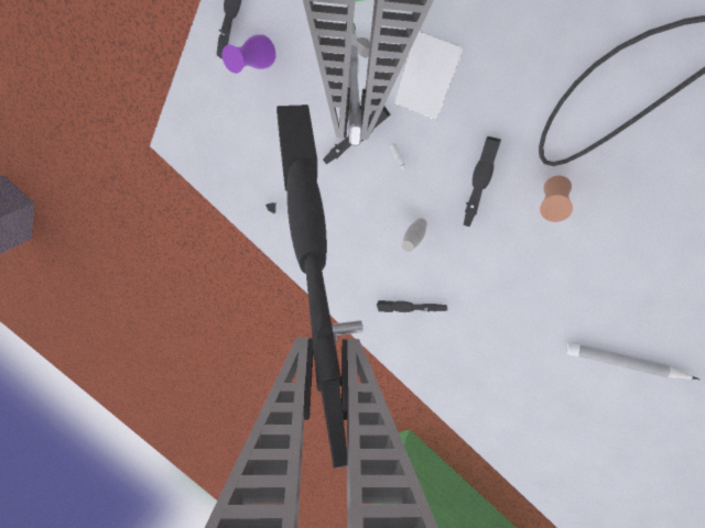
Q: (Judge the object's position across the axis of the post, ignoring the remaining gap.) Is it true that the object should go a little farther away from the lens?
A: Yes
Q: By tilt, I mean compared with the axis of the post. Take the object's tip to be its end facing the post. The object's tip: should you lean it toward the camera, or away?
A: away
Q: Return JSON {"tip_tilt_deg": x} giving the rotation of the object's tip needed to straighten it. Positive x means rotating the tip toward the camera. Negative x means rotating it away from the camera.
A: {"tip_tilt_deg": -17}
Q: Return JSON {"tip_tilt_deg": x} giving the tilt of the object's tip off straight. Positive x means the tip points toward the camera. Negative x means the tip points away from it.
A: {"tip_tilt_deg": 17}
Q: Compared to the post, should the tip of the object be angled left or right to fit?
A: Right.
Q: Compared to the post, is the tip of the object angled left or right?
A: Left.
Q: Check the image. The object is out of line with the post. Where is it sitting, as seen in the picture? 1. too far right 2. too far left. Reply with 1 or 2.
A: 2
